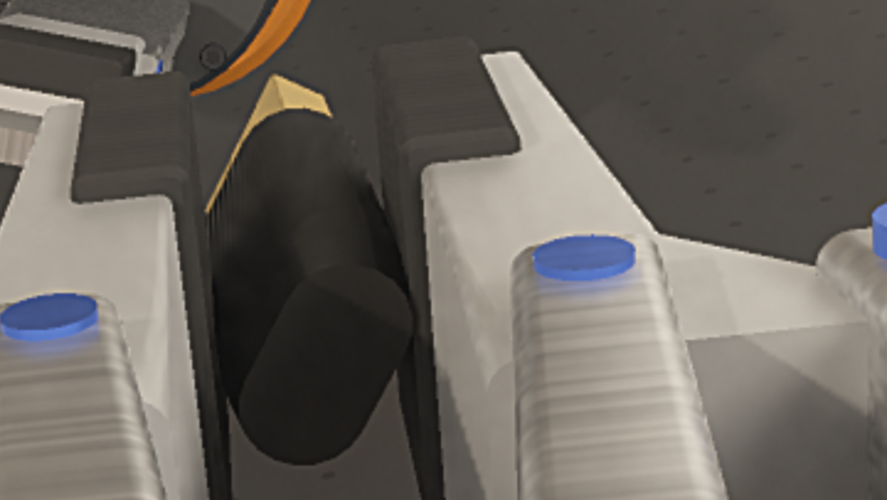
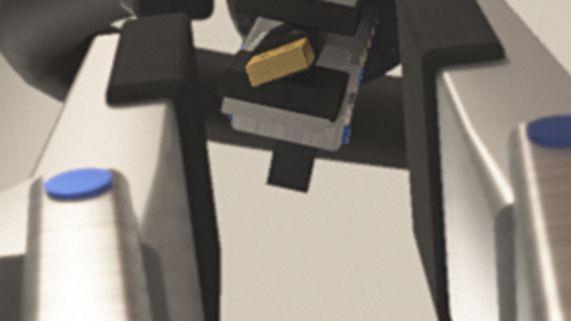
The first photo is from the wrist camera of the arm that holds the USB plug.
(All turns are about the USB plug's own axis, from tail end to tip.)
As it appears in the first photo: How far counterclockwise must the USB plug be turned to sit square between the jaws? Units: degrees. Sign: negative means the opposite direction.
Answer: 31.8
